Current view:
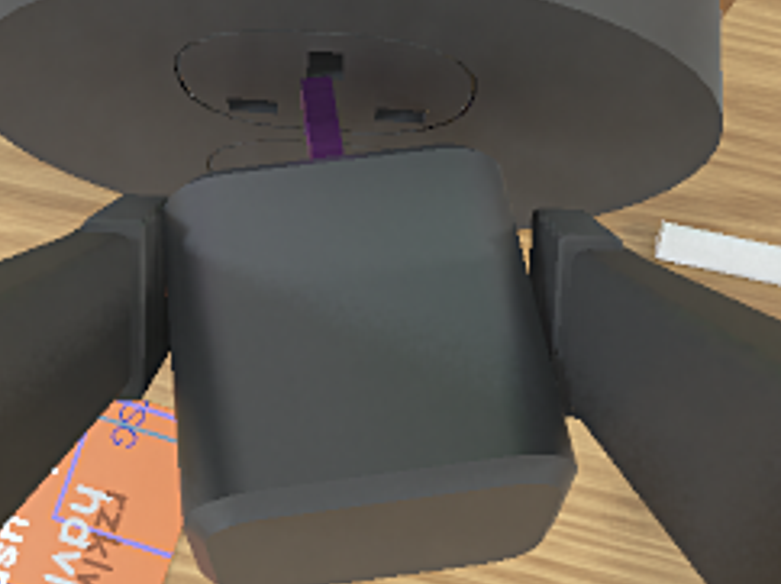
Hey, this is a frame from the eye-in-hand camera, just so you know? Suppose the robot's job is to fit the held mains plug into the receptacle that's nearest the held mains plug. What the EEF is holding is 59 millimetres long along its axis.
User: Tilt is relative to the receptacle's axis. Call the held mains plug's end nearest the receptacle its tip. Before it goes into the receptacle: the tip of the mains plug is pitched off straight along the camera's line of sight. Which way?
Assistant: Away from the lens
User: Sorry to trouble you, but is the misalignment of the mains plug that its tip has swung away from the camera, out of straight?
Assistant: Yes
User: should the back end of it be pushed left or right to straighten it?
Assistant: left
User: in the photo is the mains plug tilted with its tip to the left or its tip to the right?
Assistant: left
